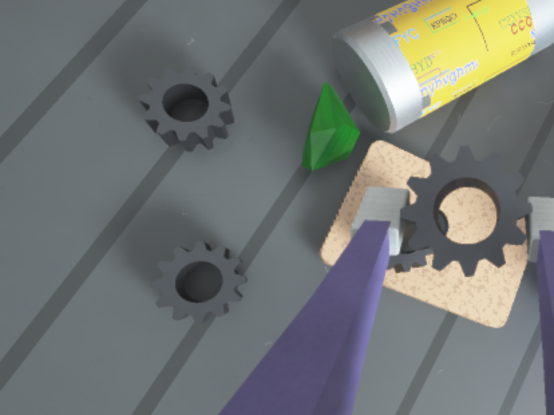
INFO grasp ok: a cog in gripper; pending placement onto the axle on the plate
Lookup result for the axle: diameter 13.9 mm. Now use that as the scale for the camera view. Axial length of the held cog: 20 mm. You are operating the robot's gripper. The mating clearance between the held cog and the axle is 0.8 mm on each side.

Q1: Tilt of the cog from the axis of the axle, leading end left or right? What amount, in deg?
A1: 18° right

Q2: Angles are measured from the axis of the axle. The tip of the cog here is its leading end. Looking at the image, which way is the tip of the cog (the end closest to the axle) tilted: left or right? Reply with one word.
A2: right

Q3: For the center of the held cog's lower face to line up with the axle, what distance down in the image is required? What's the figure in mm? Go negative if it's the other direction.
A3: -2

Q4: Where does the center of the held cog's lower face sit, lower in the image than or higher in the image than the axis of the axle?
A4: lower

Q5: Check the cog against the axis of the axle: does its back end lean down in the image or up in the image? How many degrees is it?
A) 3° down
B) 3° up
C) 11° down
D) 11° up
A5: A

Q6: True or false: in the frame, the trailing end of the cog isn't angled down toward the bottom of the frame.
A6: False

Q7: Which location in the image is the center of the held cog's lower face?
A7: [467, 216]

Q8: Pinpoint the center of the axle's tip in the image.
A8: [431, 225]

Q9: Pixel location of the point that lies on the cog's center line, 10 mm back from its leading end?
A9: [467, 213]

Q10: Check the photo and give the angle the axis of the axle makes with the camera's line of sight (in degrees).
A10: 15

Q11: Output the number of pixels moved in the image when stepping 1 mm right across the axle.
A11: 2.8

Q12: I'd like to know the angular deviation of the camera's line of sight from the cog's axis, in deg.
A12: 4

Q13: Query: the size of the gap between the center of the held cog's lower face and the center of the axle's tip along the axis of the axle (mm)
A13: 47

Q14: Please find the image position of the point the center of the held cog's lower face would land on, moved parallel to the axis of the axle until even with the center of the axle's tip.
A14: [426, 231]

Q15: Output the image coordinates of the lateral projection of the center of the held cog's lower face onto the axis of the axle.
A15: [474, 207]
